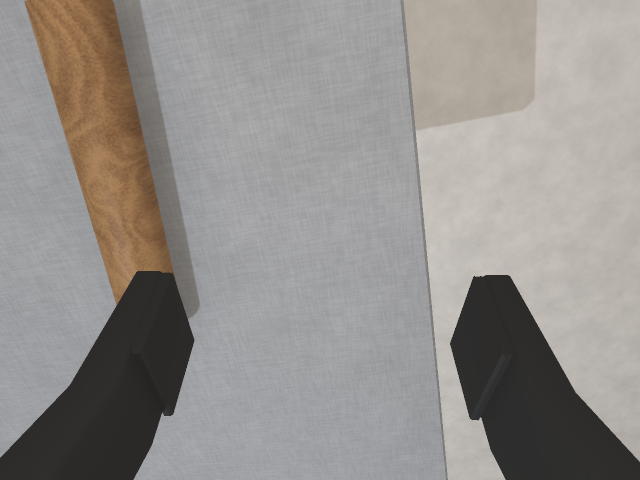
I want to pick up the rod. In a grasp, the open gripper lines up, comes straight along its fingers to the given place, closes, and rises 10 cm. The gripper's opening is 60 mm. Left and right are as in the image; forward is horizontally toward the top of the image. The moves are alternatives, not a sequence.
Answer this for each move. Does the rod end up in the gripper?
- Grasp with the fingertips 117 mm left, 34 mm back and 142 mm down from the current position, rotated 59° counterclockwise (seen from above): No.
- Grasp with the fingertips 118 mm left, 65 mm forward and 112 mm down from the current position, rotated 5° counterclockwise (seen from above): No.
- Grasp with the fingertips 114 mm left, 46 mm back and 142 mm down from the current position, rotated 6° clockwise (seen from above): Yes.
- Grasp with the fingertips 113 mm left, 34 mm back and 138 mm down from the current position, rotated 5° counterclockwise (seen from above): Yes.
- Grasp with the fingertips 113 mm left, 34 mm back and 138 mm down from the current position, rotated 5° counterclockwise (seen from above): Yes.
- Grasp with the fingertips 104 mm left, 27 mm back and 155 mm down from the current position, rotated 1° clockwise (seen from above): Yes.
